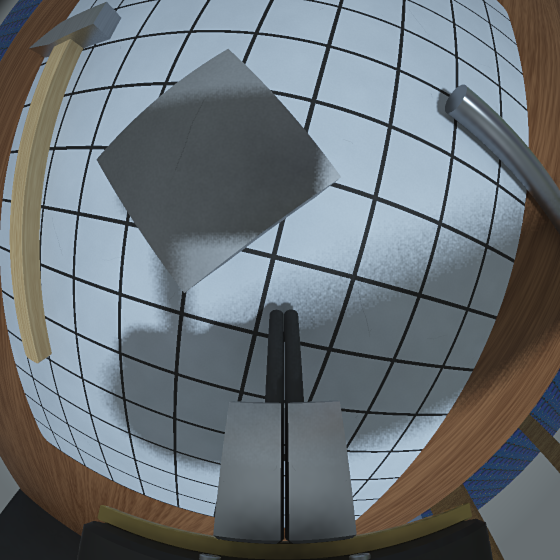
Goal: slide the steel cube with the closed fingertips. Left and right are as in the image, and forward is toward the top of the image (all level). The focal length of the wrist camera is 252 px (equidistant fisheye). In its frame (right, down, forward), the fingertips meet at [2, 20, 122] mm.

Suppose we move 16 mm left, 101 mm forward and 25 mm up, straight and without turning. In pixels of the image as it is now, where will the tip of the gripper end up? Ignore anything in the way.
[242, 87]

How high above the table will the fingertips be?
30 mm

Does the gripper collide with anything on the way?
Yes.

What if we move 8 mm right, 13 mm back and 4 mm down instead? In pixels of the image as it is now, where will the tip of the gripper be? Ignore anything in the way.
[298, 339]
